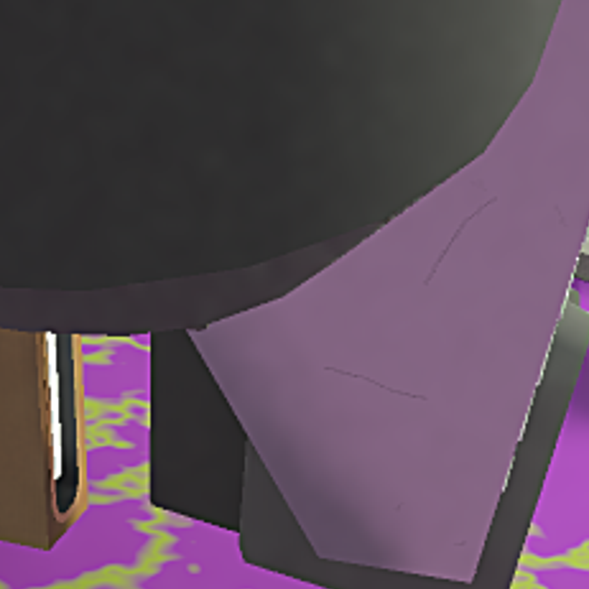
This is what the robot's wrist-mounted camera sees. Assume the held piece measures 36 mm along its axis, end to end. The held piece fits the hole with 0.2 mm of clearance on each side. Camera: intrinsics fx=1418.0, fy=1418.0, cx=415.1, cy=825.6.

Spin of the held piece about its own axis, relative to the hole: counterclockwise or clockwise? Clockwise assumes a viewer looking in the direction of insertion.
Counterclockwise

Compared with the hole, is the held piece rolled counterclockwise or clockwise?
Counterclockwise

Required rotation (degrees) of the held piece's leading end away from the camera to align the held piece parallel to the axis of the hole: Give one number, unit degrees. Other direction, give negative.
3

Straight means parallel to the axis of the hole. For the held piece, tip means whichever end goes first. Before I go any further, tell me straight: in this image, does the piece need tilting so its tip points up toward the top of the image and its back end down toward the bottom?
No

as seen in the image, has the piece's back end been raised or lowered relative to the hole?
it's been lowered.

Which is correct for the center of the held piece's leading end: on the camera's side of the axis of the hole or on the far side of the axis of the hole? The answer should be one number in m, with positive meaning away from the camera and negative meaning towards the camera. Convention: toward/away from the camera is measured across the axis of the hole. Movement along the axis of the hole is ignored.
0.0000

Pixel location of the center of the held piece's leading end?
x=159, y=368

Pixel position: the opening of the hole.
x=60, y=347

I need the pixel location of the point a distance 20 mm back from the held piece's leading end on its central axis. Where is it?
x=372, y=435

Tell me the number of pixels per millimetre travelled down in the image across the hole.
11.6

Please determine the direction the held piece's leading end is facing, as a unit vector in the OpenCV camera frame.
[-0.95, -0.31, 0.01]

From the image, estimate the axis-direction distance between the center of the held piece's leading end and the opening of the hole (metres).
0.0094

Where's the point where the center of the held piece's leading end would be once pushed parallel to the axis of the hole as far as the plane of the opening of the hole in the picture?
x=59, y=348

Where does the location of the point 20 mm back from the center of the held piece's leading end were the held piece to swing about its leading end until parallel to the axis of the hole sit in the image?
x=375, y=411

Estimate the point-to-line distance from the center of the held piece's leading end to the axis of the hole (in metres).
0.0001
